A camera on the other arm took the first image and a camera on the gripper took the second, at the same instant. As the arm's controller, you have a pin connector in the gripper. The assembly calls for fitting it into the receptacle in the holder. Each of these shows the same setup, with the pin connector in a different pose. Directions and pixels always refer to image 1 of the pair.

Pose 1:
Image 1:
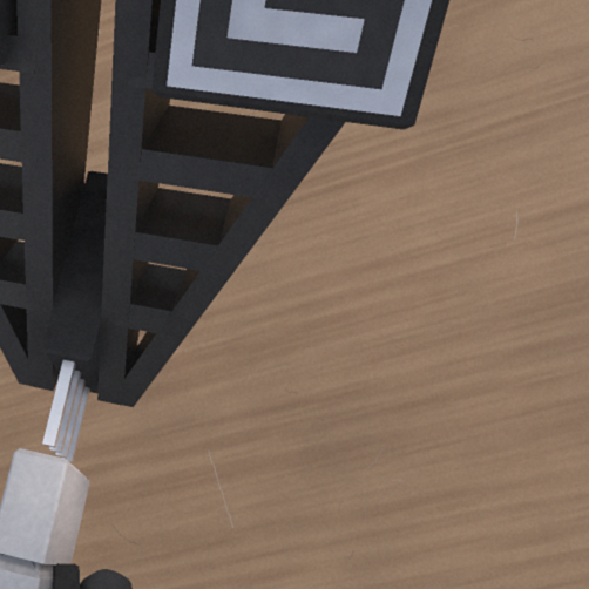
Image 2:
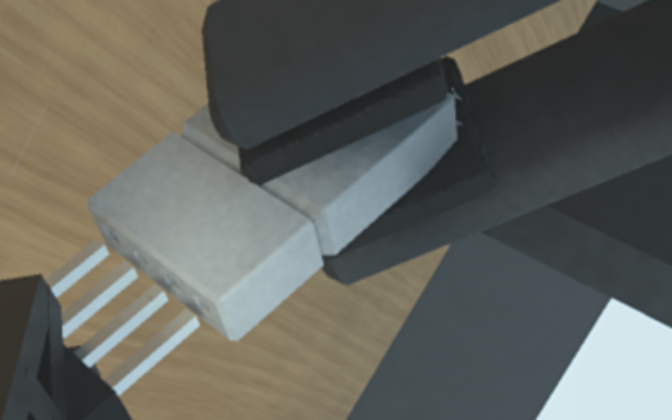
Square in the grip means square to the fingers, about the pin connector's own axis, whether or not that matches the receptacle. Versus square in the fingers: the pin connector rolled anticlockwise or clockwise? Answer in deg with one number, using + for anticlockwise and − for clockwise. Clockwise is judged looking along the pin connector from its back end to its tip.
0.0
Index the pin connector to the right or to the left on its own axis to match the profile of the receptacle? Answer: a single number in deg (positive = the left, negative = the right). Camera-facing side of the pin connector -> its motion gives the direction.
0.0
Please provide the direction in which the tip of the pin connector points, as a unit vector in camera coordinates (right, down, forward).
[-0.23, 0.94, -0.26]

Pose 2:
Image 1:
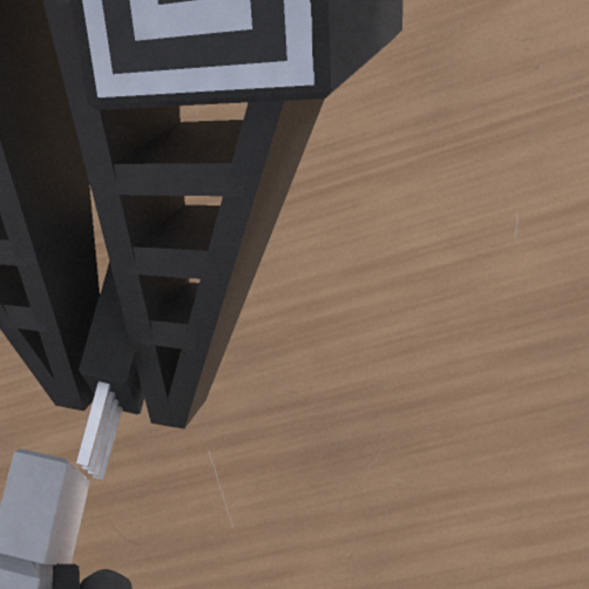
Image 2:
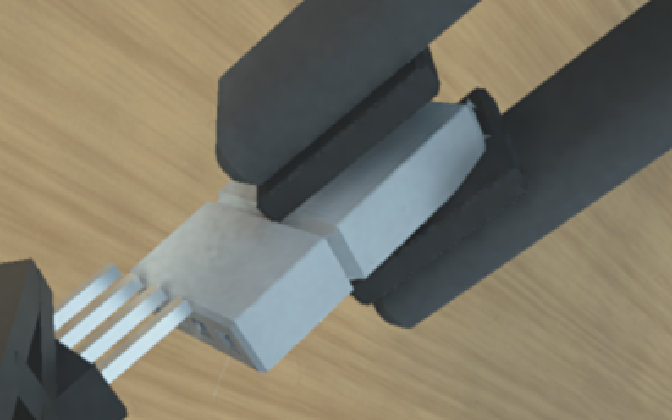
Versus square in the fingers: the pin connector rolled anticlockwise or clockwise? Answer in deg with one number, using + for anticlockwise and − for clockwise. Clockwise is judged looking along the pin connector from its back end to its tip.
19.7
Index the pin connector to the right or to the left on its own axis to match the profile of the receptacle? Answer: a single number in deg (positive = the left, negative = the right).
-1.2
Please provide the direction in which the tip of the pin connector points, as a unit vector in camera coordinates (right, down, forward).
[-0.26, 0.93, -0.25]

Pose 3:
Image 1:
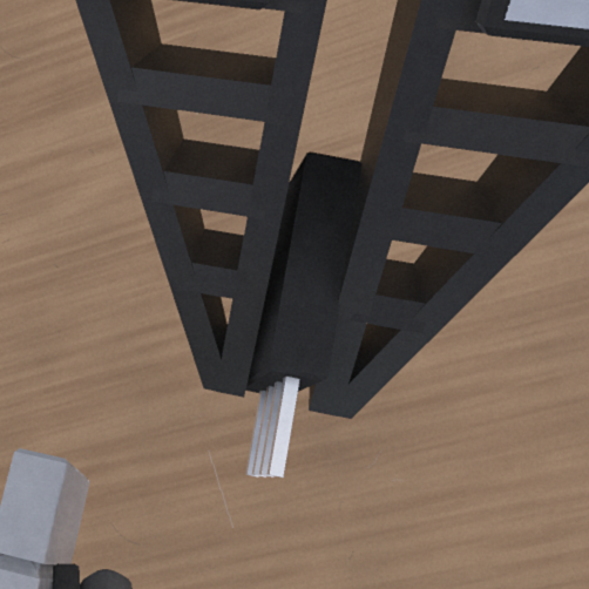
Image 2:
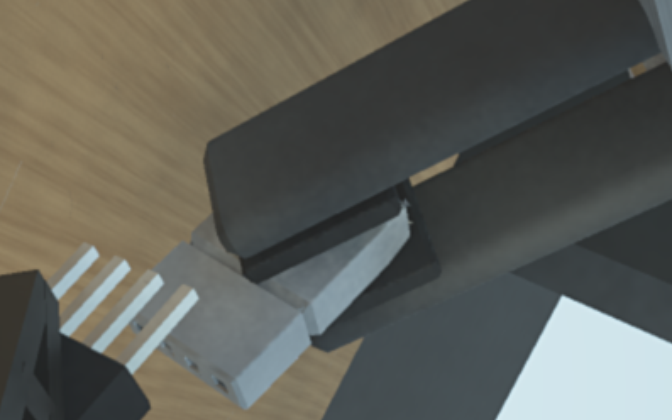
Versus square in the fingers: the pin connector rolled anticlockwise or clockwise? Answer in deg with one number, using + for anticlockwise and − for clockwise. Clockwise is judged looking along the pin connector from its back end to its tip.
6.7
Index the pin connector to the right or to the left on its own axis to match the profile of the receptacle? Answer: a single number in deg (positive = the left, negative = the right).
6.7
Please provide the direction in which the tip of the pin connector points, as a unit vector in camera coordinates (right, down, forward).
[-0.21, 0.96, -0.18]

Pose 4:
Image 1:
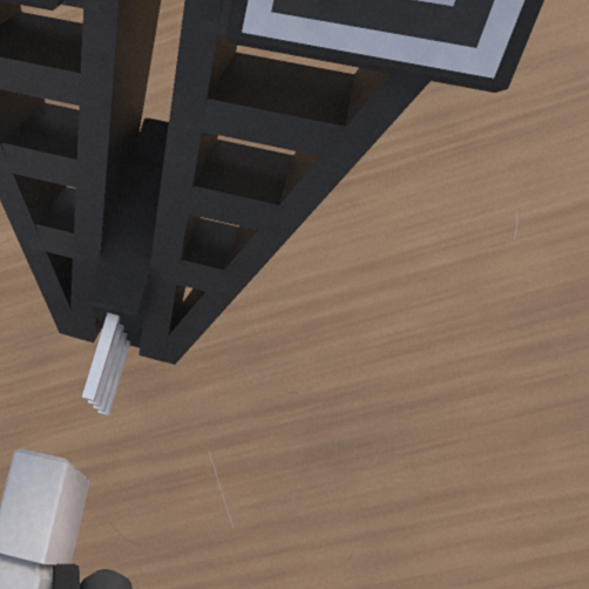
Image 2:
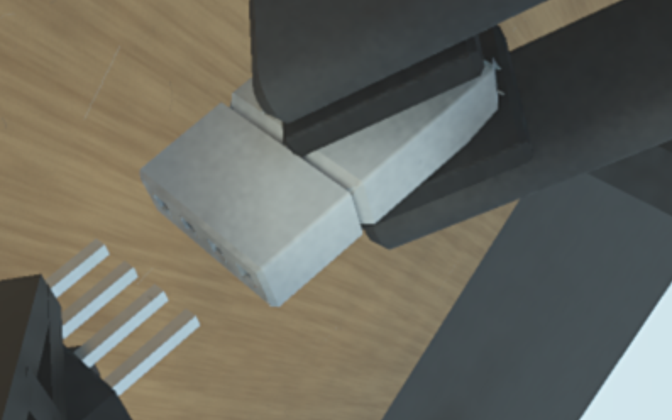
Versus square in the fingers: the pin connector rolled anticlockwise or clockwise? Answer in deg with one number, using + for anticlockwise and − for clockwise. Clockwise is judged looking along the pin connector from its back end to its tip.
0.0
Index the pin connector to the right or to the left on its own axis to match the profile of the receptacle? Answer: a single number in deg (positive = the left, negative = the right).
0.0
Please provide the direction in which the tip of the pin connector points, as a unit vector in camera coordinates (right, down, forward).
[-0.29, 0.94, -0.18]

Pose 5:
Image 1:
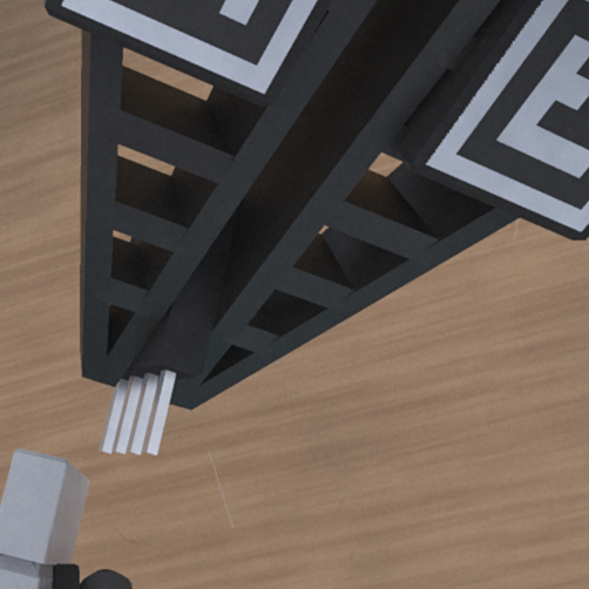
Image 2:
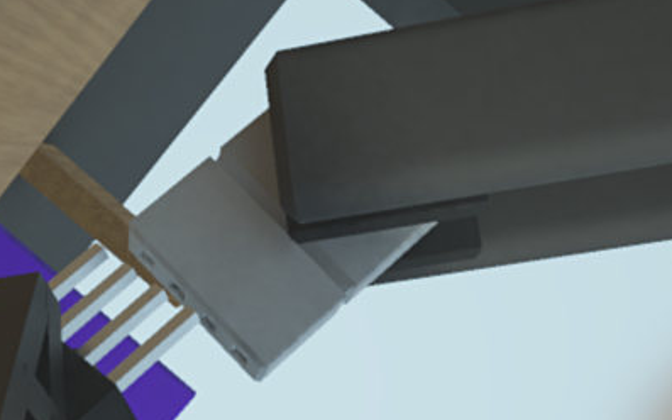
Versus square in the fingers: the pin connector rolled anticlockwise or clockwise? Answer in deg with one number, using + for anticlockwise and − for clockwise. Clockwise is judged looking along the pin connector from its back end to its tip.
2.6
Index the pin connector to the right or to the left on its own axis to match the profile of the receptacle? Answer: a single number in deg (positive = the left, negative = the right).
29.9
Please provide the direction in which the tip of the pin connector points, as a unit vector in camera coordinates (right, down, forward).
[-0.25, 0.94, -0.24]
